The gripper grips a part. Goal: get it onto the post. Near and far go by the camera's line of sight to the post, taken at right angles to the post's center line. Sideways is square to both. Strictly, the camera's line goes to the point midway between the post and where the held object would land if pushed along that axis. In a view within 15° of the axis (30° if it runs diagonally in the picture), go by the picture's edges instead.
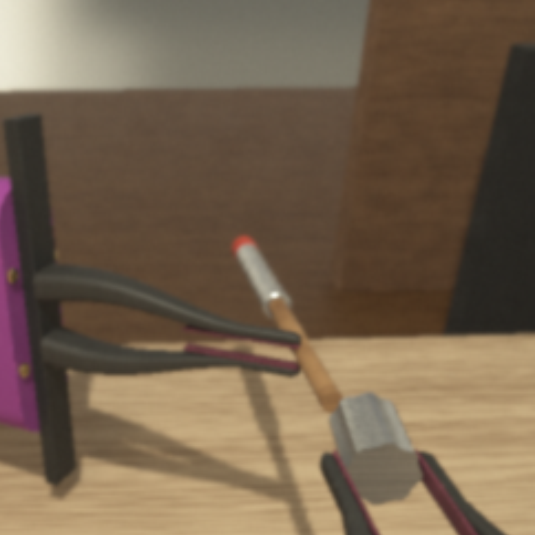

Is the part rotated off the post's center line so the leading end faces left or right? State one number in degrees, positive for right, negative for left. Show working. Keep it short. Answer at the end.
Leading end at (363, 421)
10 mm back along its center line: (372, 446)
If it were straight, that would be at (377, 444)
The difference has a component of 5.6 px left
At about 4.7 px/mm, that's 5.6 / 4.7 = 1.2 mm
Its back end leans asin(1.2 / 10) = 7° that way, so its leading end points right
So: 7
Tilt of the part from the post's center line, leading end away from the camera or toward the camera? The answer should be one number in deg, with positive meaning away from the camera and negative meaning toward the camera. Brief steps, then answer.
Leading end at (363, 421)
10 mm back along its center line: (372, 446)
If it were straight, that would be at (377, 444)
The difference has a component of 0.2 px away from the camera
At about 3.86 px/mm, that's 0.2 / 3.86 = 0.1 mm
Its back end leans asin(0.1 / 10) = 1° that way, so its leading end points toward the camera
So: -1
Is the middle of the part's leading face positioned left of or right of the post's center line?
Right
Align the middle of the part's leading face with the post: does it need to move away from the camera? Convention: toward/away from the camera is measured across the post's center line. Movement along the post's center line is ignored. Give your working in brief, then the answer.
Leading end at (363, 421), post at (332, 402)
Gap along the axis ≈ 16.2 mm
Pushed straight on, it lands at (342, 388)
Its miss has a component of 8.0 px toward the camera
Scale that way ≈ 3.46 px/mm
Offset = 8.0 / 3.46 = 2.3 mm
So: Yes
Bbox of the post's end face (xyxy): [321, 392, 344, 413]
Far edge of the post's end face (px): (337, 411)
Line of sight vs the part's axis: 35°
